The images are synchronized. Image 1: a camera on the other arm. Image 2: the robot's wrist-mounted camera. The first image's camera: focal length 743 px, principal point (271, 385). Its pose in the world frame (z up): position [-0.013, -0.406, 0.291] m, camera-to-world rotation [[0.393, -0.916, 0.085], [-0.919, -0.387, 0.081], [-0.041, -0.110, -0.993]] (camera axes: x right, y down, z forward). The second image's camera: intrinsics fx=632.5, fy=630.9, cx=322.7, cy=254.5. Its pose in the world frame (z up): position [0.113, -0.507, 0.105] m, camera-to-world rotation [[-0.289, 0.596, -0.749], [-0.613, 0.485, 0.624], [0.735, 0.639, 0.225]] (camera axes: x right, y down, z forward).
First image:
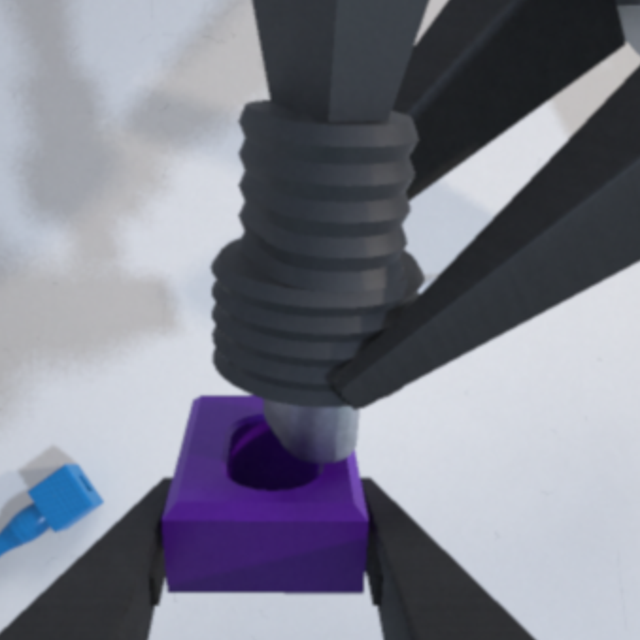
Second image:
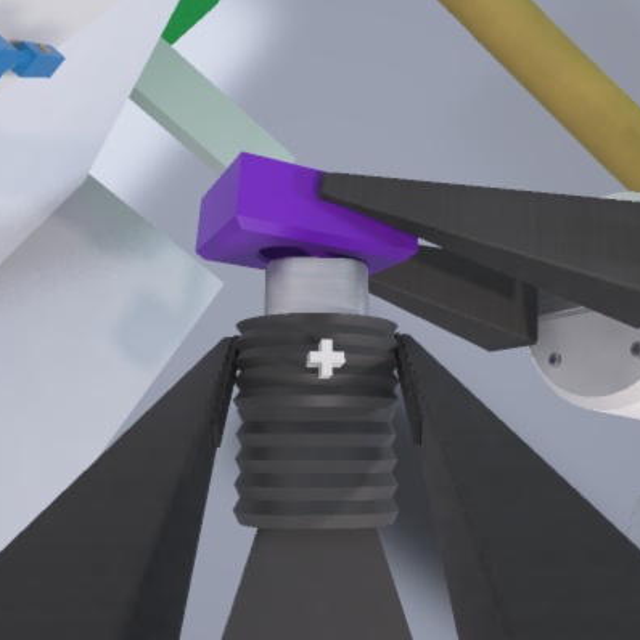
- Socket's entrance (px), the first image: (272, 448)
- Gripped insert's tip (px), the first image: (308, 430)
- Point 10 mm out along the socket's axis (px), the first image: (272, 403)
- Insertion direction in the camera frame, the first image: [0.00, 0.91, 0.41]
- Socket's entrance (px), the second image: (313, 261)
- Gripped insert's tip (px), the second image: (317, 265)
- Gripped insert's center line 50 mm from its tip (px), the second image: (316, 473)
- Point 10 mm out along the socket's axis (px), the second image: (310, 297)
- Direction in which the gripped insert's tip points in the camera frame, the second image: [0.00, -0.96, 0.29]
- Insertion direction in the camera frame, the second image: [0.05, -0.96, 0.28]
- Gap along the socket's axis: 0.003 m
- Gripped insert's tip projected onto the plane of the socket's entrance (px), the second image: (317, 253)
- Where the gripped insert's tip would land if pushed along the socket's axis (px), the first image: (307, 443)
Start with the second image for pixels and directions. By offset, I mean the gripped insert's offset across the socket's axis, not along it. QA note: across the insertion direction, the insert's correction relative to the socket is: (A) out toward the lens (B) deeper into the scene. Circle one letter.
B
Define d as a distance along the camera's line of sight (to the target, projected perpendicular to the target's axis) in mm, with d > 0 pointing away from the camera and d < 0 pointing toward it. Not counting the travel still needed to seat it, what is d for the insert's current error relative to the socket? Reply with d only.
-7
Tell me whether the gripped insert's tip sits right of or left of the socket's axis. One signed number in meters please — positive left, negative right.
-0.001
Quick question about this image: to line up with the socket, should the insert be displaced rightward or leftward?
It should be displaced leftward.
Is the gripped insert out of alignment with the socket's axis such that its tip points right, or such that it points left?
Left
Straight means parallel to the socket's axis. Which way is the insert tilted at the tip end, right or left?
Left
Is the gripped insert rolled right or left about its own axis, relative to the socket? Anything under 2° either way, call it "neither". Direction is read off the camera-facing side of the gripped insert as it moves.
Left
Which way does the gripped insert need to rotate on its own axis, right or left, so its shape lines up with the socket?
Right
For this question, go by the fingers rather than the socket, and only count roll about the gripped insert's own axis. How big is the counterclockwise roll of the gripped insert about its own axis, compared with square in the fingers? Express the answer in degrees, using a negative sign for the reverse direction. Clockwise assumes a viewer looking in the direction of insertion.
-5
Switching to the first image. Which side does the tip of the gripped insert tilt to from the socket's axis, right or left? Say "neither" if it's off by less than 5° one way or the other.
neither
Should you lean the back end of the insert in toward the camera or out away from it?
away
